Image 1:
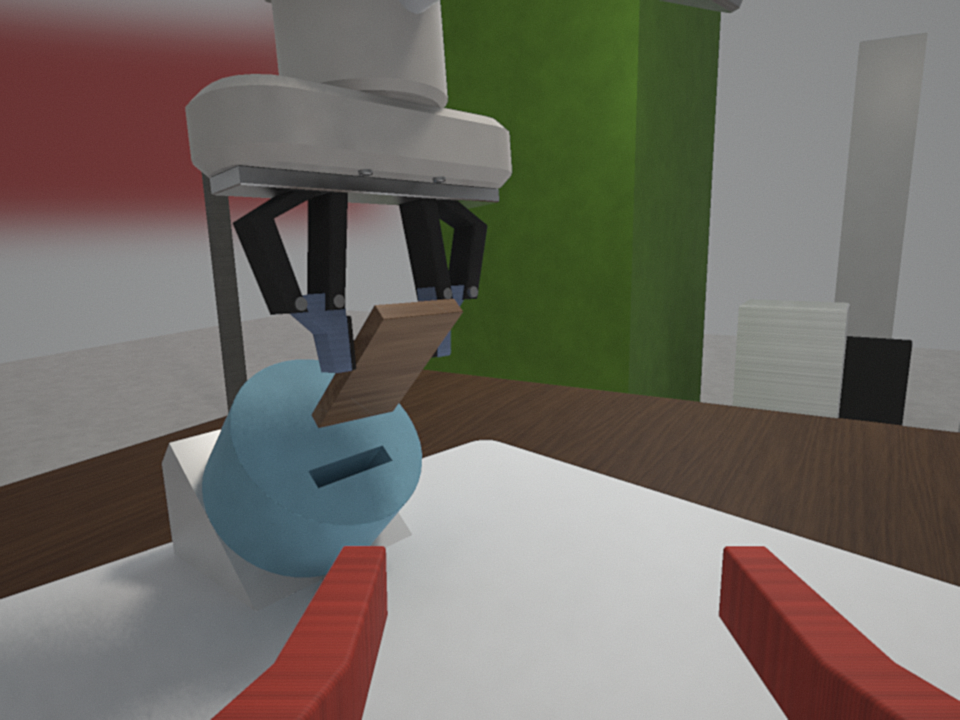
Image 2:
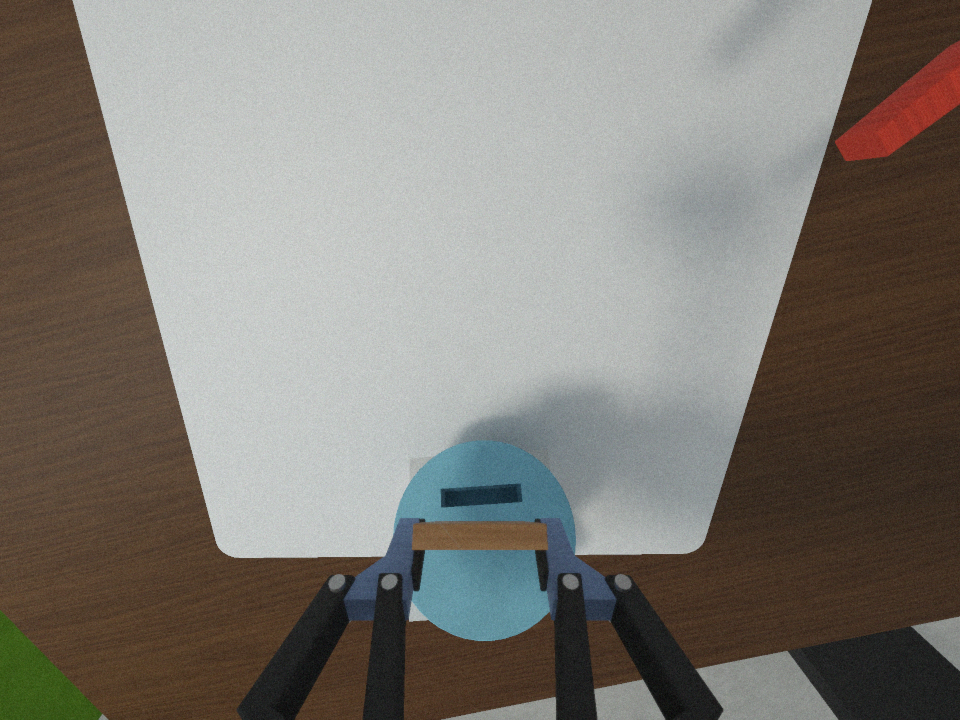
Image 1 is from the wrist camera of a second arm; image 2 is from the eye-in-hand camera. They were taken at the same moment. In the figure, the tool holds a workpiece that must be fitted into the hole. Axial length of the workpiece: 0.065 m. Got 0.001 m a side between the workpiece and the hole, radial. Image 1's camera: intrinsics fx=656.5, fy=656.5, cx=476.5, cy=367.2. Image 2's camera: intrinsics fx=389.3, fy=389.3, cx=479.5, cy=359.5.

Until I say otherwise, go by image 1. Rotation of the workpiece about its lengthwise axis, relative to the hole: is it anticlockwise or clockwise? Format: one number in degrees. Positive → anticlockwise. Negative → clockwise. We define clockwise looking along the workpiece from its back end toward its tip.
-4
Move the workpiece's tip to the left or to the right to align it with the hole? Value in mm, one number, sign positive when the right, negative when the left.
11.8
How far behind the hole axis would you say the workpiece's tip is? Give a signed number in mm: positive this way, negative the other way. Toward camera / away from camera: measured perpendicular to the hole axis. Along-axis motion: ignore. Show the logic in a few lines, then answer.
Tip at [353, 413], hole at [352, 465]
Gap along the axis ≈ 18.0 mm
Pushed straight in, it lands at [338, 437]
Its miss has a component of 16.3 px away from the viewer
Scale that way ≈ 1.79 px/mm
Offset = 16.3 / 1.79 = 9.1 mm
=> 9.1
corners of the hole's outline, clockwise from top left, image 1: [307, 471], [382, 445], [392, 460], [318, 488]
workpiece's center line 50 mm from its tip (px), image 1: [403, 336]
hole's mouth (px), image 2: [481, 495]
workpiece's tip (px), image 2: [480, 529]
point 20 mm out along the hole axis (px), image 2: [481, 493]
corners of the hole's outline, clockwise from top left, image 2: [440, 488], [520, 483], [522, 502], [441, 507]
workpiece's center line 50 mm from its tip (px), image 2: [480, 534]
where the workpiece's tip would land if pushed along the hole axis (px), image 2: [480, 528]
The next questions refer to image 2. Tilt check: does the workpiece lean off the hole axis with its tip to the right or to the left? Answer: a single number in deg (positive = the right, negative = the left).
0
